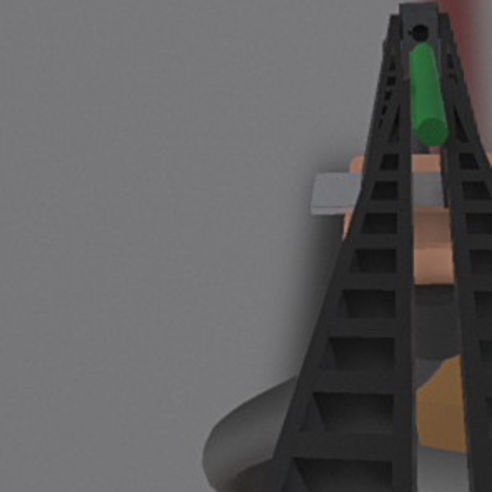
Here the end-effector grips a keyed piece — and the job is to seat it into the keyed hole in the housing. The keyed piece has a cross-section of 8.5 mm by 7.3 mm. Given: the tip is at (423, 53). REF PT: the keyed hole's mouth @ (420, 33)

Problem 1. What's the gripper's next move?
It's lined up and straight, so guide it straight in.
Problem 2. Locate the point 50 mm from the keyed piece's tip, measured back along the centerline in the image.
(430, 118)
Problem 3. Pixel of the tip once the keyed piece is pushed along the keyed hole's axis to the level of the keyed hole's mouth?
(420, 33)
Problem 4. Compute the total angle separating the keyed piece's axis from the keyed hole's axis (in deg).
0°
